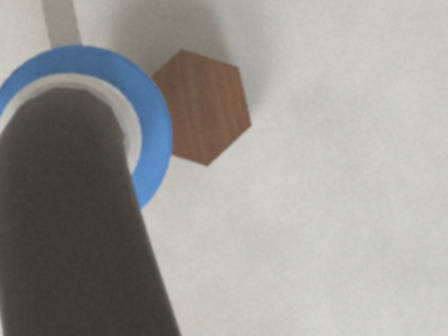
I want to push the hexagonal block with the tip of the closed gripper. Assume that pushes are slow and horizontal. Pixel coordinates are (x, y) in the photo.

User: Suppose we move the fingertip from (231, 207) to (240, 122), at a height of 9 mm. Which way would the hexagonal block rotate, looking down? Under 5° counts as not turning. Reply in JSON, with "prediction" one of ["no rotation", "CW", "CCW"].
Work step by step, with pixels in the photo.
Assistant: In the photo, it goes mostly up.
The center of mass is at (193, 107).
The push's line passes right of the center of mass.
Pushing up, right of the center of mass, turns it counterclockwise.
Answer: {"prediction": "CCW"}
